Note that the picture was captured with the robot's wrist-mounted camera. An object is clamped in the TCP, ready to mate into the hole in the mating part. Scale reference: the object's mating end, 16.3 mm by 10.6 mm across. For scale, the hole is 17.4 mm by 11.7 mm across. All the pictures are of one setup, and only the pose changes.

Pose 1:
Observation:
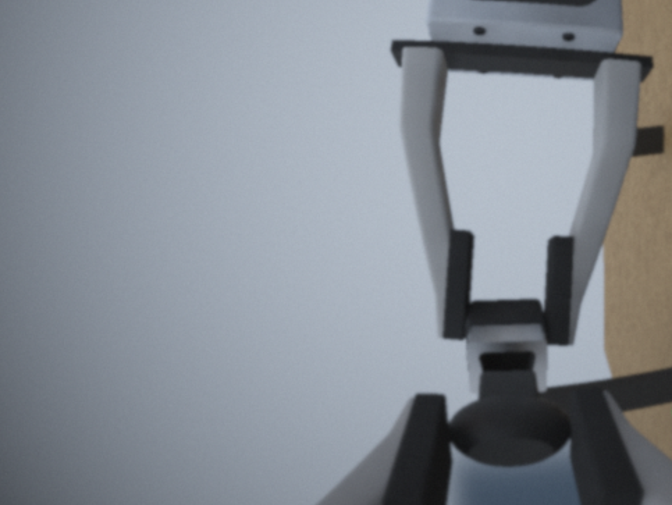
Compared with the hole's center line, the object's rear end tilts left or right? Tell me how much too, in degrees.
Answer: 0 degrees
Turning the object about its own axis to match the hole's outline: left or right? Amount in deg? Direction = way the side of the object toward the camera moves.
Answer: 0 degrees
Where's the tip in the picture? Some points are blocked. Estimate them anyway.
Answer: (508, 385)
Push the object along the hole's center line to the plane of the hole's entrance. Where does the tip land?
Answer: (507, 368)
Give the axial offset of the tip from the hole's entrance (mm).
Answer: 11.3

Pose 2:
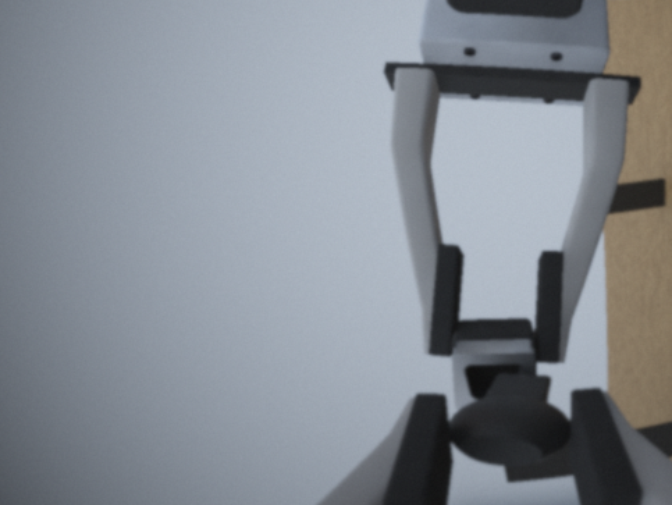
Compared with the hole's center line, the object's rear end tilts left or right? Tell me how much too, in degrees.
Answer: 13 degrees left
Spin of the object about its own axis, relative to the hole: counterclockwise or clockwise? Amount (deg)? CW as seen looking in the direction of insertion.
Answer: 1 degree counterclockwise
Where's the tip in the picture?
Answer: (524, 389)
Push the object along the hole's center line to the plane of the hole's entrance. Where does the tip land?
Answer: (524, 383)
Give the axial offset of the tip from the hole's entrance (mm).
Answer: 4.7

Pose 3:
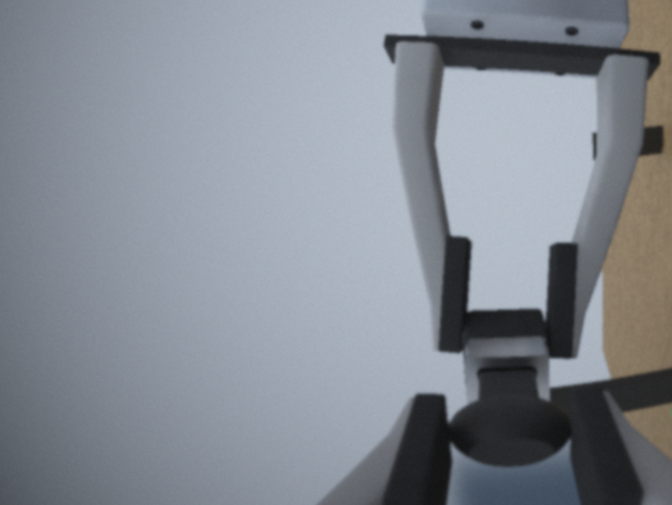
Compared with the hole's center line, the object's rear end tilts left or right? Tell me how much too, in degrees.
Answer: 0 degrees
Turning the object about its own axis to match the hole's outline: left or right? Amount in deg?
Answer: 0 degrees
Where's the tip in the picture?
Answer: (507, 385)
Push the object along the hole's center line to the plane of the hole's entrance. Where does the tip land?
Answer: (507, 384)
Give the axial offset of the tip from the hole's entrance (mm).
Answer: 0.9

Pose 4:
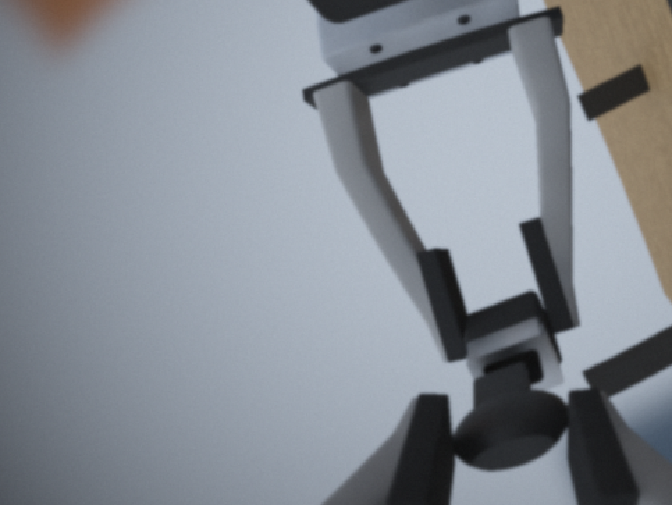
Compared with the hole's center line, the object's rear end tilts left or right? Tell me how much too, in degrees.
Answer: 2 degrees right
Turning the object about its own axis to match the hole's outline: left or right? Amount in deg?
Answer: 1 degree left
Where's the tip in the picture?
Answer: (504, 383)
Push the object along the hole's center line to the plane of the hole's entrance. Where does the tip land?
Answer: (504, 377)
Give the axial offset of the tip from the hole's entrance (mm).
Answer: 3.5

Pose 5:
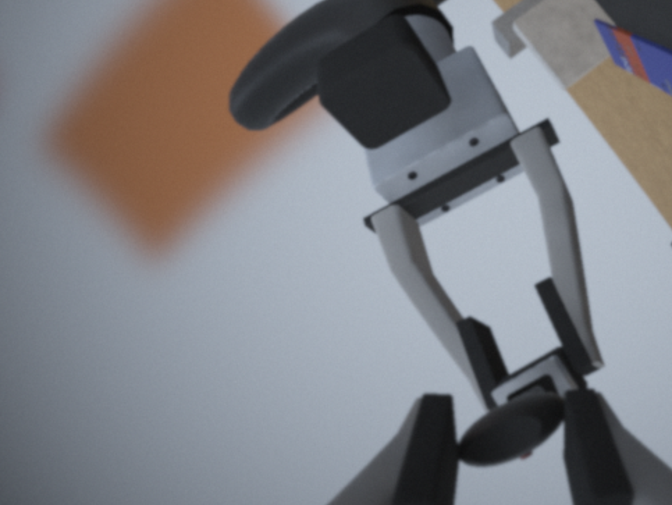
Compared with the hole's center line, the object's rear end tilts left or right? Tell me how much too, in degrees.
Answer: 0 degrees
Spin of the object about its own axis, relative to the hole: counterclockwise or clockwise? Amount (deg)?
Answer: 0 degrees
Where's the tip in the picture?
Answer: (525, 411)
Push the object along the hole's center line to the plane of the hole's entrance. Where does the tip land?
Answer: (535, 398)
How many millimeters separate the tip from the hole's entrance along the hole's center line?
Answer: Hard to tell from nearly end-on: roughly 11 to 29 mm. A side view would help.

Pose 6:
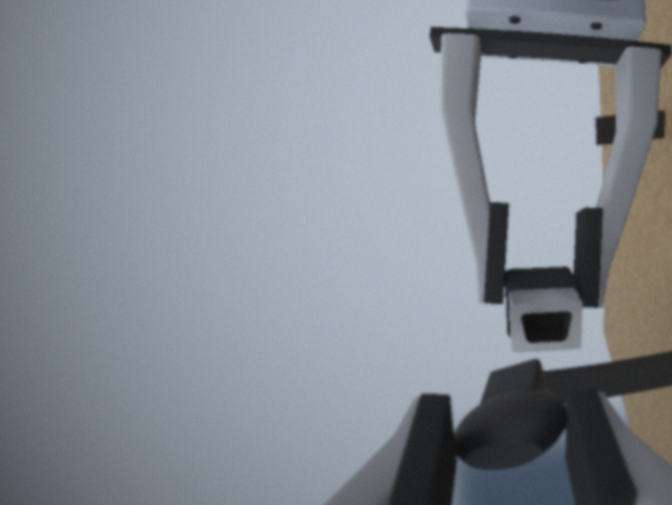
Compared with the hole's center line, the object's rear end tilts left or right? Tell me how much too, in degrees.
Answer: 11 degrees left
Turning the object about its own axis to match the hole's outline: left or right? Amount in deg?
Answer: 24 degrees right
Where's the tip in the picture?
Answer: (520, 377)
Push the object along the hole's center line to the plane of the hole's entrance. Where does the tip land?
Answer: (517, 334)
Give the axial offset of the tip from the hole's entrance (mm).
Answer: 29.3

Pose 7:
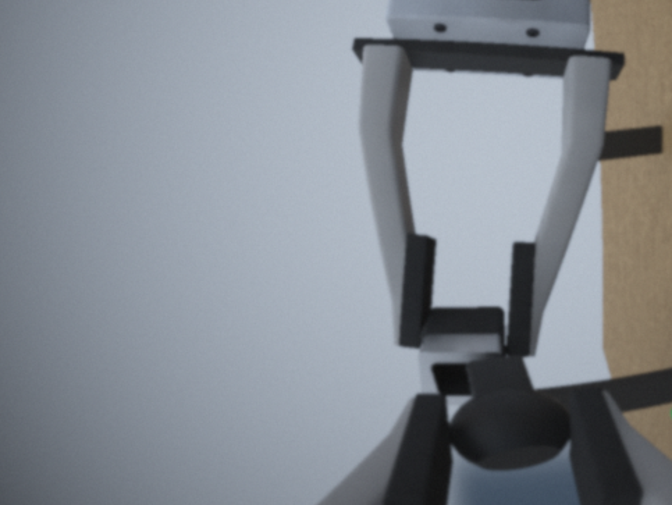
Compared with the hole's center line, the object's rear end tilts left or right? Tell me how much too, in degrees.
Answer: 12 degrees right
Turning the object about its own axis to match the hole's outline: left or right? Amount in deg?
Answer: 0 degrees
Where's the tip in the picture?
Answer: (494, 370)
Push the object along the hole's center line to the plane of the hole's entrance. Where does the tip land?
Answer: (495, 363)
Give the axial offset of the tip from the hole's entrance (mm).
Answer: 4.9

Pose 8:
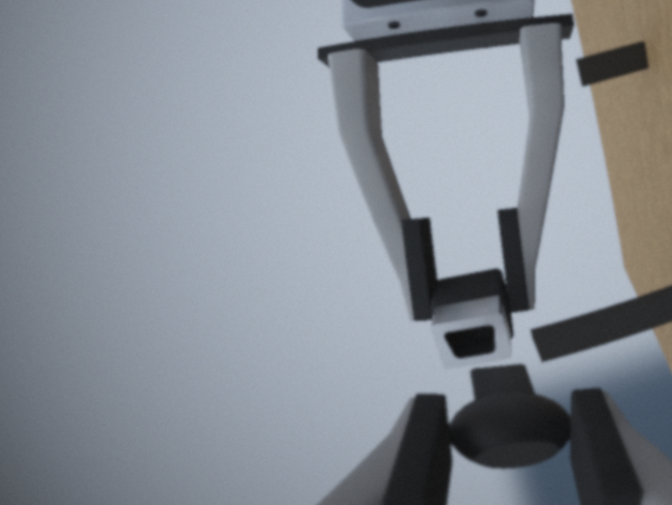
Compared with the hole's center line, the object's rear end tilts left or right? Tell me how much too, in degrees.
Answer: 6 degrees right
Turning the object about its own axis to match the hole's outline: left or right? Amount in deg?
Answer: 10 degrees left
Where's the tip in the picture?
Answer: (498, 379)
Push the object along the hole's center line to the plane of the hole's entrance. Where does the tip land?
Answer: (496, 334)
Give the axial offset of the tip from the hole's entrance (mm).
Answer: 26.3
